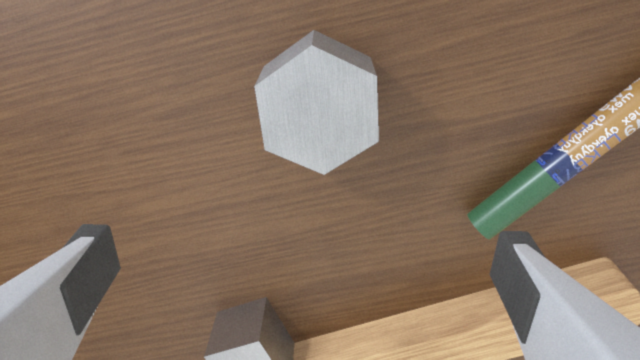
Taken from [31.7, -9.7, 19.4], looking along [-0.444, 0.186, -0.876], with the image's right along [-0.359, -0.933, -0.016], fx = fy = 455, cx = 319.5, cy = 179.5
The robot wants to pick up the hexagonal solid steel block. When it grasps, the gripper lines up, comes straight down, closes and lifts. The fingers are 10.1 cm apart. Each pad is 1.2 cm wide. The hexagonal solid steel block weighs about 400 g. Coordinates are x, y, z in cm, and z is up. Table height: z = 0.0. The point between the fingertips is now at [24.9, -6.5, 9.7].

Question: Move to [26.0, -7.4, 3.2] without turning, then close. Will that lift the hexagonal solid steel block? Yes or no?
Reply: No

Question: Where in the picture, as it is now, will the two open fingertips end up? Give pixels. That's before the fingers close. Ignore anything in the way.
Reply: [189, 113] and [457, 116]

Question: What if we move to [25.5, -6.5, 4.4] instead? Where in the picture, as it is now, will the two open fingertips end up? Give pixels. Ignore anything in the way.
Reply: [165, 146] and [444, 150]

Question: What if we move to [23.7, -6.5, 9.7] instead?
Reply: [140, 278] and [501, 285]

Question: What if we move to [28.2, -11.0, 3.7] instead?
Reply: [250, 22] and [555, 26]

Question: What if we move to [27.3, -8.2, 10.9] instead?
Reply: [100, 175] and [573, 182]

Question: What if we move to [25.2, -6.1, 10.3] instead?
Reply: [87, 255] and [486, 262]

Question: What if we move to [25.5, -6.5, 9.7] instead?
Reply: [103, 230] and [489, 236]

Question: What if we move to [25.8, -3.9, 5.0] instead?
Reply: [94, 167] and [375, 172]
